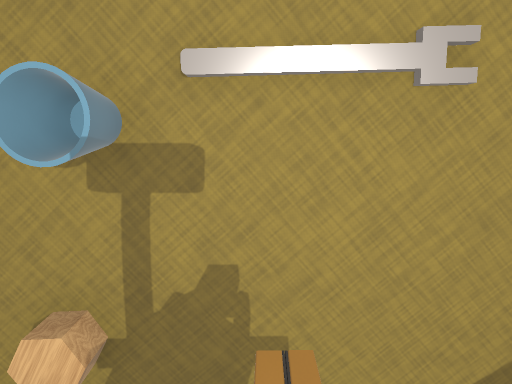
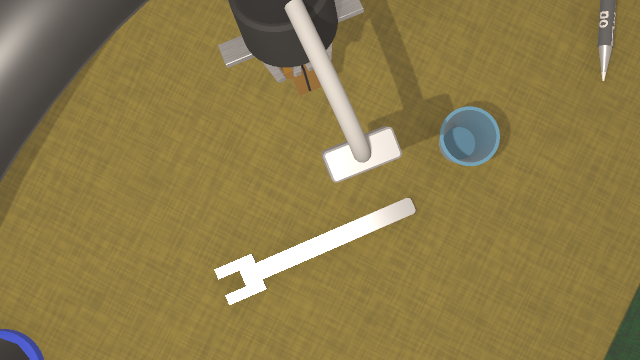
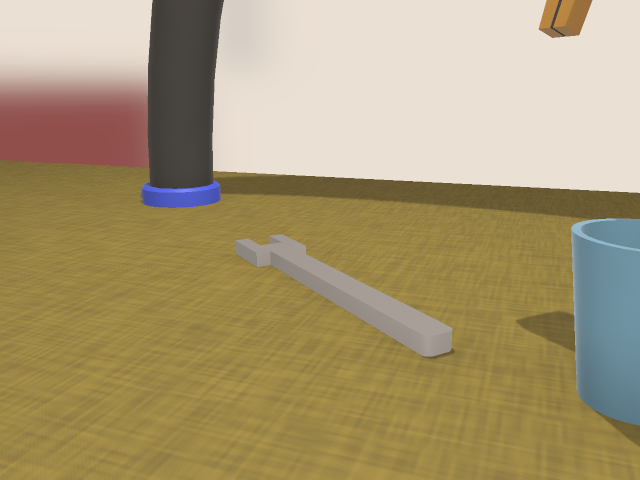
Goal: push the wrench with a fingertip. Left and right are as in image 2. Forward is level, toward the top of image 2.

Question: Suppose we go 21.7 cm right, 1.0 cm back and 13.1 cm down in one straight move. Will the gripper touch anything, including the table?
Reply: Yes
